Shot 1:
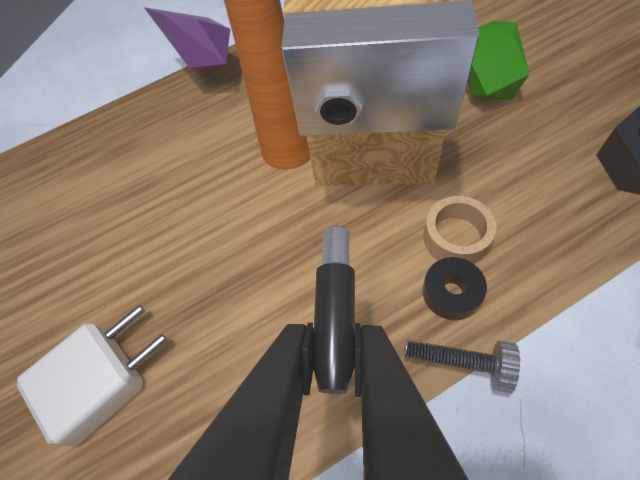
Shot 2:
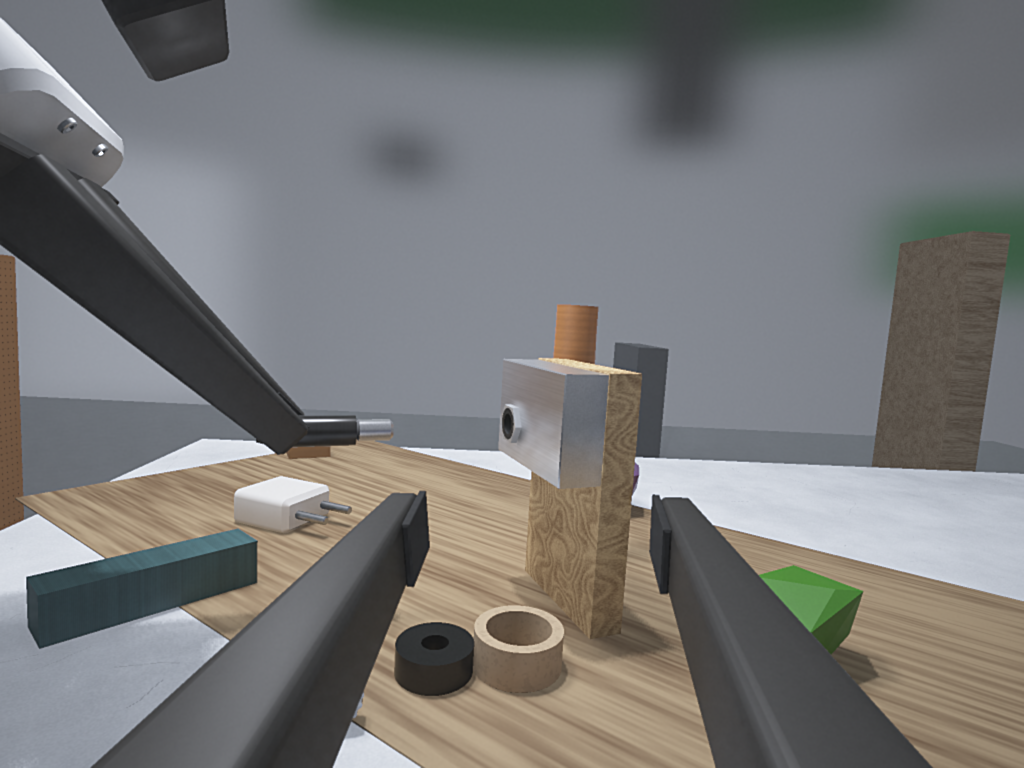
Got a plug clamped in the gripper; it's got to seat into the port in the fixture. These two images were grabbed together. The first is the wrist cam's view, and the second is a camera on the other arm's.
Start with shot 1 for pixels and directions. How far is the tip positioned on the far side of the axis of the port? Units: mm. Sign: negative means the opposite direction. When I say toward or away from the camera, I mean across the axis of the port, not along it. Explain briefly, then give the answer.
Shot 1: tip at (336, 230), port at (338, 111)
Shot 2: tip at (392, 429), port at (507, 423)
Let g be the gap along the axis, d the offset away from shot 1's camera, and s the offset to the right in shot 1
s ≈ 0.2 mm
In shot 1 it looks 35.3 mm out along the axis: 0.71 g + 0.7 d = 35.3
In shot 2 it looks 1.6 mm across the axis (down is positive): 0.96 d + 0.27 s = 1.6
Solving: g = 48.1 mm, d = 1.6 mm
=> +1.6
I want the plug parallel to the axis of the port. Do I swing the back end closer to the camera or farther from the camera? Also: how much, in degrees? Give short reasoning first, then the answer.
Tip at (336, 230)
30 mm back along its center line: (334, 323)
If it were straight, that would be at (334, 323)
The difference has a component of 0.0 px closer to the camera
At about 1.1 px/mm, that's 0.0 / 1.1 = 0.0 mm
Its back end leans asin(0.0 / 30) = 0° that way
=> 0°
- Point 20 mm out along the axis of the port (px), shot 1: (337, 155)
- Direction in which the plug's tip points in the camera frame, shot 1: [0.04, -0.88, 0.47]
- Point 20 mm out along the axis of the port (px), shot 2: (461, 424)
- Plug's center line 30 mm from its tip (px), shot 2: (310, 431)
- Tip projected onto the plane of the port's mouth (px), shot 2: (507, 427)
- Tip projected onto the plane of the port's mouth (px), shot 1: (338, 115)
